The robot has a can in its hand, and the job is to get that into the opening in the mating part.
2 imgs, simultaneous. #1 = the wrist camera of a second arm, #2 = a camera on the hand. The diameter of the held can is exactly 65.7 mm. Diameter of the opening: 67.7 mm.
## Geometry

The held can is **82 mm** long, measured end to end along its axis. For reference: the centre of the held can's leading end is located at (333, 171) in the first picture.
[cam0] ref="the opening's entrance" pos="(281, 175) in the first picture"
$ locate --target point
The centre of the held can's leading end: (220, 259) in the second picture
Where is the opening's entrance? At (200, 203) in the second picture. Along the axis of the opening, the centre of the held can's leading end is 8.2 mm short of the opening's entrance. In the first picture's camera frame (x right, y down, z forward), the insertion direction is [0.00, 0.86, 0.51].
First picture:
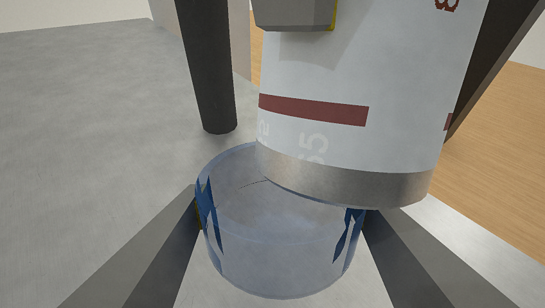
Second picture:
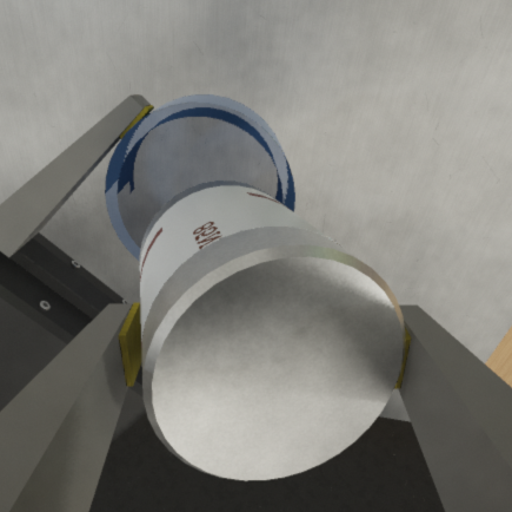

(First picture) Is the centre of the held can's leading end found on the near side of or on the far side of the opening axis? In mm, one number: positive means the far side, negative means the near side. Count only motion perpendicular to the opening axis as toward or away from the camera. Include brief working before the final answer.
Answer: The first picture: leading end at (333, 171), opening at (281, 175)
The second picture: leading end at (220, 259), opening at (200, 203)
Let g be the gap along the axis, d the offset away from the first picture's camera, and s the offset to the right in the first picture
s ≈ 22.4 mm
In the first picture it looks 2.1 mm out along the axis: 0.82 g + 0.57 d - 0.07 s = 2.1
In the second picture it looks 19.8 mm out along the axis: 0.33 g - 0.73 d + 0.59 s = 19.8
Solving: g = 8.2 mm, d = -5.3 mm
So: -5.3
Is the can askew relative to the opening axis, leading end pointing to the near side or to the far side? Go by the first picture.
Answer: Near side
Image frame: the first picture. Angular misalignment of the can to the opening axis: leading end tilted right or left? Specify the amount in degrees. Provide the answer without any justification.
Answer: Left, 3 degrees
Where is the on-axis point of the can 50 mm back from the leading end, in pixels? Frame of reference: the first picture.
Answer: (357, 38)
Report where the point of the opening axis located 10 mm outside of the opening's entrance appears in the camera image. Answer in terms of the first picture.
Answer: (281, 156)
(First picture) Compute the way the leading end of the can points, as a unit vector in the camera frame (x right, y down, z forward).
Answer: [-0.09, 0.95, 0.29]
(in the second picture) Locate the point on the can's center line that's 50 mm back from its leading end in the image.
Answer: (251, 316)
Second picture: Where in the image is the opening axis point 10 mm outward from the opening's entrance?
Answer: (198, 211)
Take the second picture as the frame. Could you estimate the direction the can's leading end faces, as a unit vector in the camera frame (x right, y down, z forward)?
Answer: [-0.22, -0.35, 0.91]
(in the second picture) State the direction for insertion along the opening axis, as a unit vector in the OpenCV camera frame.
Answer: [0.01, -0.45, 0.89]
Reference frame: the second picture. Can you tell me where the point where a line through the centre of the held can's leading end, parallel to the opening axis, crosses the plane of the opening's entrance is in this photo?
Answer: (221, 250)
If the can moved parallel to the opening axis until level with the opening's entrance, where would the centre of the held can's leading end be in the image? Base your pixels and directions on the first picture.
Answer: (330, 187)
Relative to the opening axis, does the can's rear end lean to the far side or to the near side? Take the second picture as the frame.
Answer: Near side
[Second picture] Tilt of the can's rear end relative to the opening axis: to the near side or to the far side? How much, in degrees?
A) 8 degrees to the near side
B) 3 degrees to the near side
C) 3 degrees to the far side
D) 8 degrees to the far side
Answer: A
